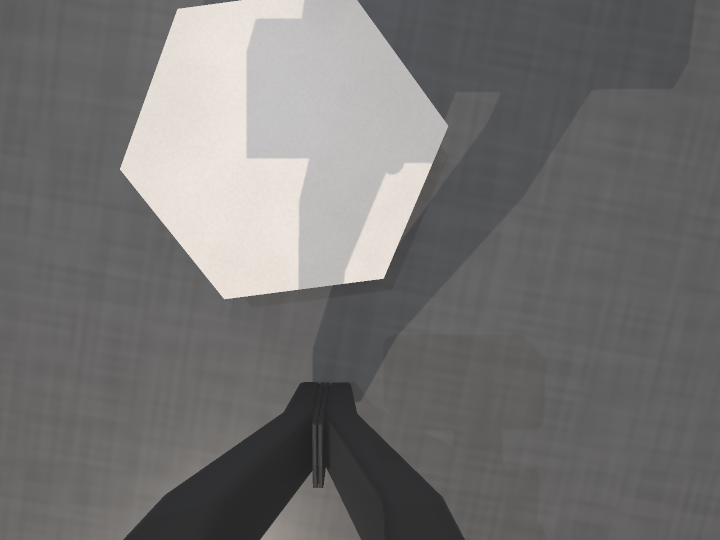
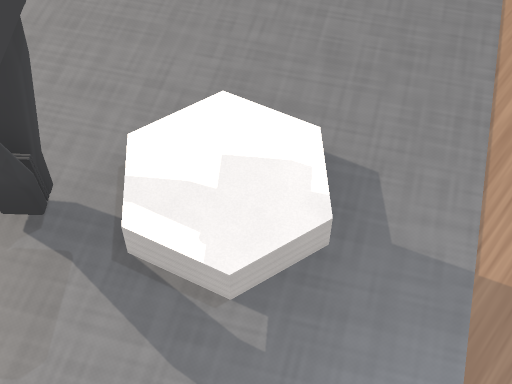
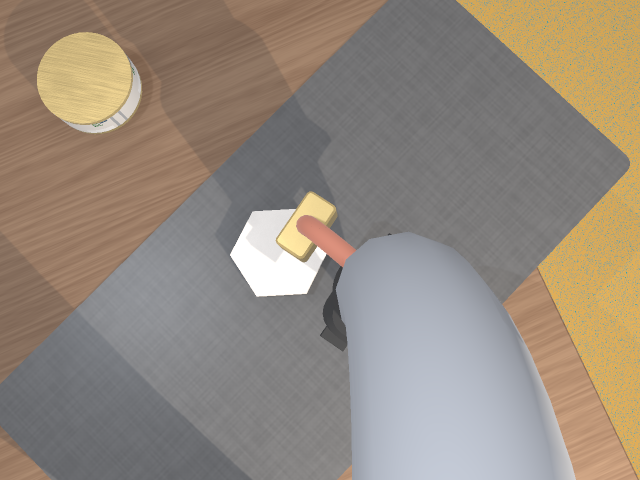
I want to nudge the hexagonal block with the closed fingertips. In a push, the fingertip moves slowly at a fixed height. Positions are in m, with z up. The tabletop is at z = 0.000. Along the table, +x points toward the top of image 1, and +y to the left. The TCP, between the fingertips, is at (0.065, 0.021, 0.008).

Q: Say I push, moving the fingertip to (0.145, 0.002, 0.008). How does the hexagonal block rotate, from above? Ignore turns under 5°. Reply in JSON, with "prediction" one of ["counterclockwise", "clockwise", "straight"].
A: {"prediction": "counterclockwise"}

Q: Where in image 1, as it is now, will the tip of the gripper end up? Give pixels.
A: (388, 140)

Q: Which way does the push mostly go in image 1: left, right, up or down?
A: up

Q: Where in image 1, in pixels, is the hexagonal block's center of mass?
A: (288, 153)

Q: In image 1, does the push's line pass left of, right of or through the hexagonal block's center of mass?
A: Right of it

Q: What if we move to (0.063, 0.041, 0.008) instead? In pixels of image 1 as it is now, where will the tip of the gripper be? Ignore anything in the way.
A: (259, 414)

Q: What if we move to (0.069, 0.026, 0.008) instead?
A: (308, 395)

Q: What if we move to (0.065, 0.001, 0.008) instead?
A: (389, 409)
